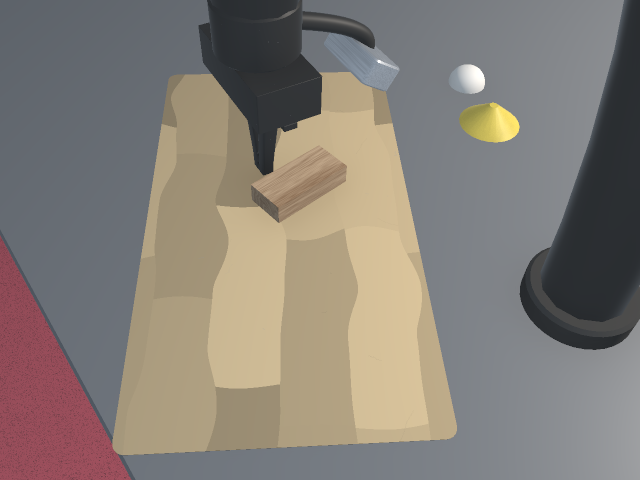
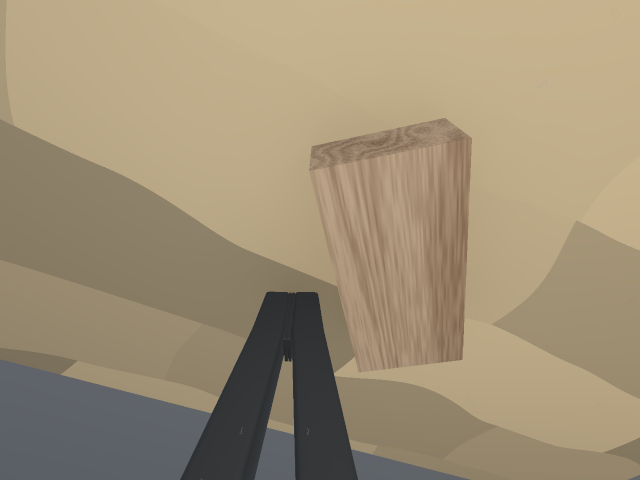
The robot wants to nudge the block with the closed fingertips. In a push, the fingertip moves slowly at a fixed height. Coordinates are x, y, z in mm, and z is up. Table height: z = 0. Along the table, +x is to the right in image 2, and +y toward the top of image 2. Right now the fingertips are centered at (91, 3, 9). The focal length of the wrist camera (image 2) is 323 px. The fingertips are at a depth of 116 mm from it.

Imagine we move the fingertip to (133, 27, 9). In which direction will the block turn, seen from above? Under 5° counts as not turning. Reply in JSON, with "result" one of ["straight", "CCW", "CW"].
{"result": "straight"}

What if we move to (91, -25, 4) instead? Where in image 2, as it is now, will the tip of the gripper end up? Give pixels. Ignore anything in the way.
(296, 343)

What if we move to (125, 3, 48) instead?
(410, 414)

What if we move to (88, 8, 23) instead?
(278, 324)

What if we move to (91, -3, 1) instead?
(294, 299)
